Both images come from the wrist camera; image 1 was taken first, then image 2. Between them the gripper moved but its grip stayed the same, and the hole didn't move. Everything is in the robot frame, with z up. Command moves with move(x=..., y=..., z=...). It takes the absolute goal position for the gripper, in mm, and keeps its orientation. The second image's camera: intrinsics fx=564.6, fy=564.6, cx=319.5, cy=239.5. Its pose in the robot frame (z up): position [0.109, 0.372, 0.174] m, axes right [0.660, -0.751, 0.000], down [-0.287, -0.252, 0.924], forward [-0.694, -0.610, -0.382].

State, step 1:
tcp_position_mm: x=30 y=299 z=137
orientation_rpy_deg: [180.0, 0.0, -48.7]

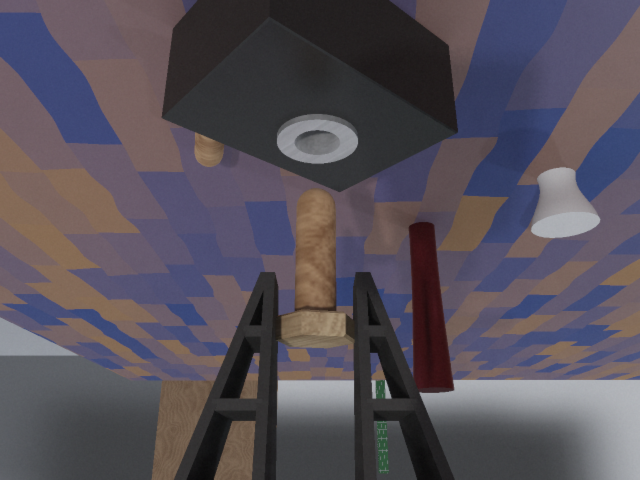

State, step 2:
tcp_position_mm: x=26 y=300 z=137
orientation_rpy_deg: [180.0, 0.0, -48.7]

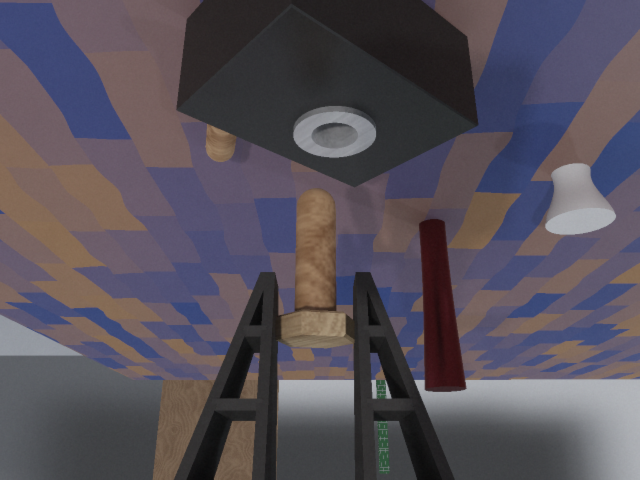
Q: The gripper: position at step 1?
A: x=30 y=299 z=137
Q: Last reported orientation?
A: [180.0, 0.0, -48.7]
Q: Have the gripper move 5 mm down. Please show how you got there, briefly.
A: Now at x=26 y=300 z=137
Move by x=0 y=0 z=-5
x: 26 + 0 = 26
y: 300 + 0 = 300
z: 137 - 5 = 132
Final answer: move(x=26, y=300, z=132)
